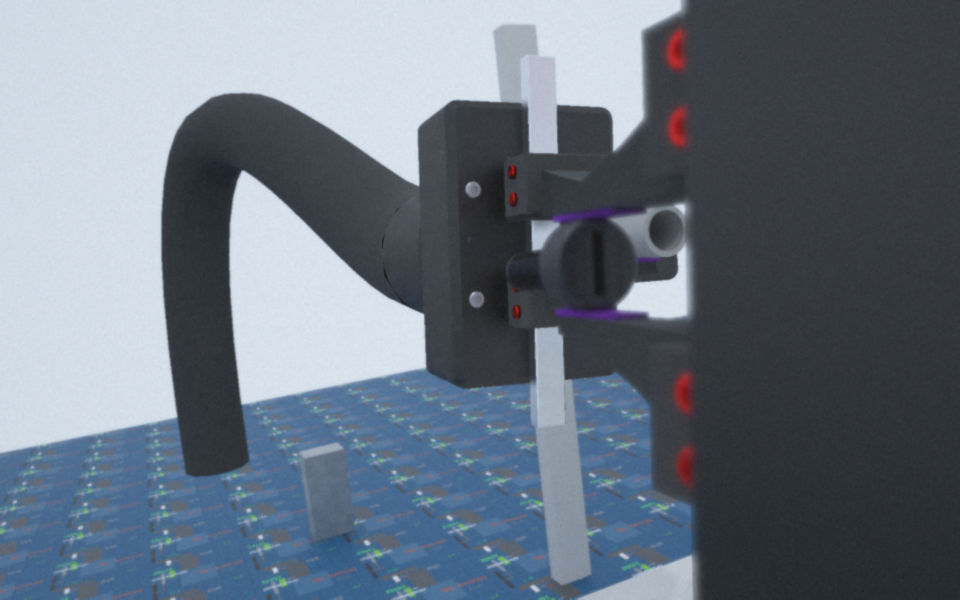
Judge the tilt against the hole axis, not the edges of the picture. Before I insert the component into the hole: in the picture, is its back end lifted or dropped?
Lifted
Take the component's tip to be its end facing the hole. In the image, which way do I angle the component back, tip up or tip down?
Tip up
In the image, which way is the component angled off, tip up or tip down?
Tip down
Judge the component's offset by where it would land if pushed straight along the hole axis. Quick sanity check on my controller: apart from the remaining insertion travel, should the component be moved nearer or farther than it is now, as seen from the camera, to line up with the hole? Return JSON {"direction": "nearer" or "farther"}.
{"direction": "farther"}
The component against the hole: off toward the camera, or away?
toward the camera
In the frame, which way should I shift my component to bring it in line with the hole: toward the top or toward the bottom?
top
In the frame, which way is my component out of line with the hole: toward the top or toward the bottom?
bottom
